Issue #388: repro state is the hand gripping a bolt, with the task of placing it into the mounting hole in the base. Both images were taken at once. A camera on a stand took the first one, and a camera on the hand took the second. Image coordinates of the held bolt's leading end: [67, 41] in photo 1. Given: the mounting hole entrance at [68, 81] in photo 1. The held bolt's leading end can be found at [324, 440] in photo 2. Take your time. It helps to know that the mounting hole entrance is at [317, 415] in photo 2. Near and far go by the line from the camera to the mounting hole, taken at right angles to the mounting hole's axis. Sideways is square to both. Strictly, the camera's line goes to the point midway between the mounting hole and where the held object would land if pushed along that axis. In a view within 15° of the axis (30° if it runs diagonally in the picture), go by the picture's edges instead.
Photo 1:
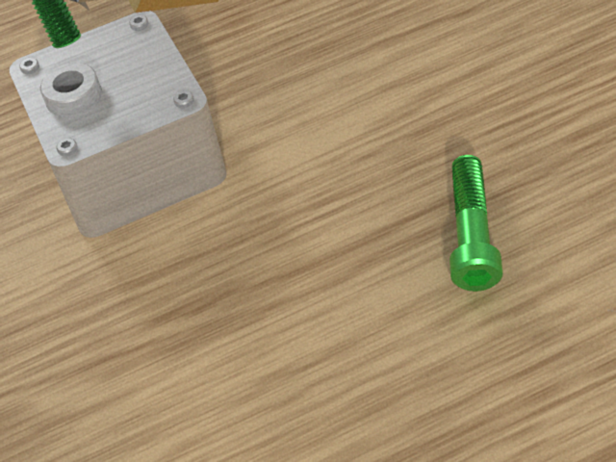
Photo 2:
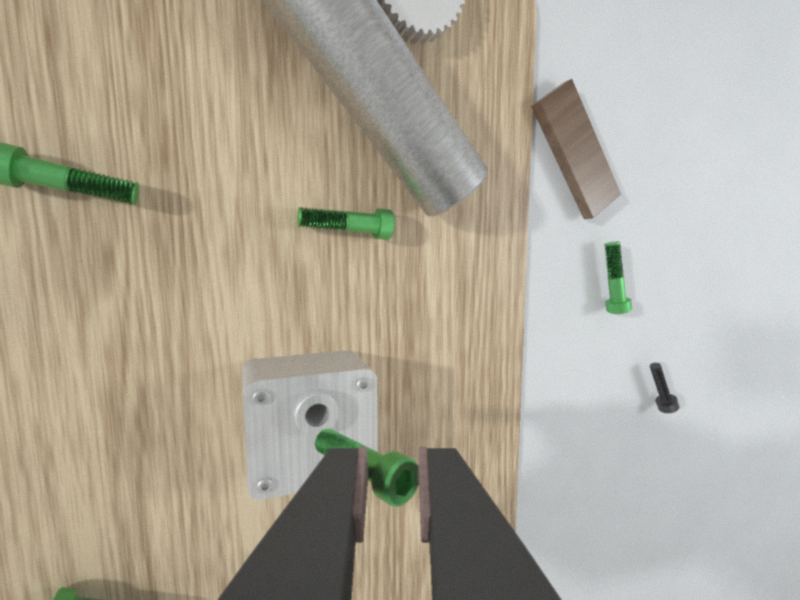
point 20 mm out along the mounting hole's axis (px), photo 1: [44, 21]
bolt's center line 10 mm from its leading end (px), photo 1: [50, 5]
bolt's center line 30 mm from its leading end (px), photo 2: [387, 473]
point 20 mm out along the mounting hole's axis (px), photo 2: [329, 441]
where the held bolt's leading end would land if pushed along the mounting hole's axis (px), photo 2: [318, 425]
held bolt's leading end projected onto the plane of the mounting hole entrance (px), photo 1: [80, 76]

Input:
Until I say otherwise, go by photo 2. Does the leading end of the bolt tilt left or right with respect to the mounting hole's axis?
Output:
left

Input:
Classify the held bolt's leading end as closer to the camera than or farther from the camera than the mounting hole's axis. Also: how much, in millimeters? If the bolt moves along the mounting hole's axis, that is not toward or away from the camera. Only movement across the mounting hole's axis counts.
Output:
farther, 3.4 mm
